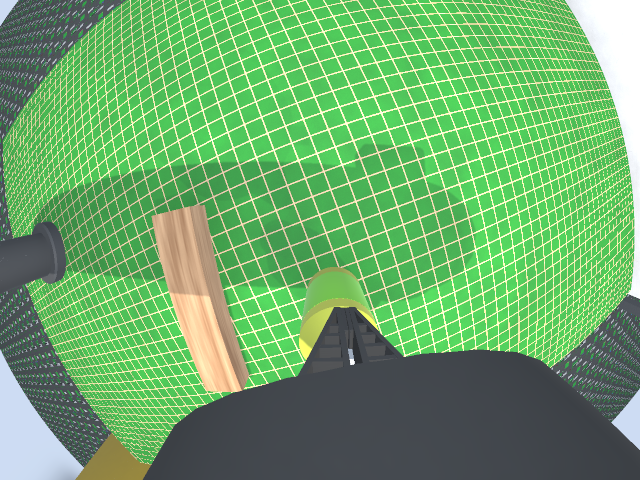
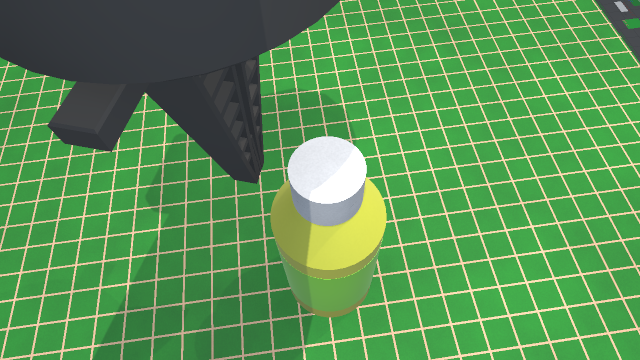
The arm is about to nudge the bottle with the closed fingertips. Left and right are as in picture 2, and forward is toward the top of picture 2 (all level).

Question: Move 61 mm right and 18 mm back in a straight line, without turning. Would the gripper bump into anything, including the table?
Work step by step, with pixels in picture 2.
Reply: Path of the gripper's tip: (249, 170) to (411, 210)
Height above the table: 112 mm to 112 mm
After 13 mm, a finger hits the bottle at (291, 160).
Answer: Yes
